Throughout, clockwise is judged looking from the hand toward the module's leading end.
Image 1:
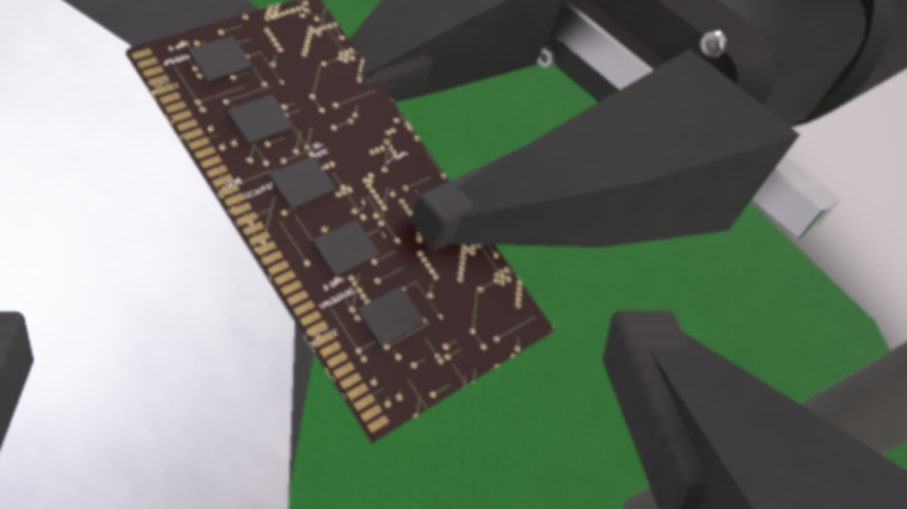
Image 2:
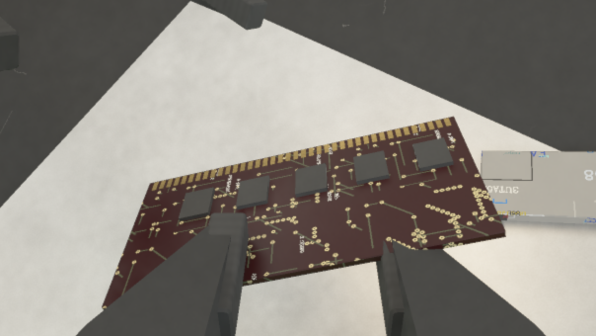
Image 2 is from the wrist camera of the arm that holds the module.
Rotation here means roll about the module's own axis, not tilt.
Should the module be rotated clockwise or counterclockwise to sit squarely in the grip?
clockwise

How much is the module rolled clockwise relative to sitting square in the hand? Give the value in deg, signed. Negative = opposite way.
-14

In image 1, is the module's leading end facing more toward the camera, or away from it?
toward
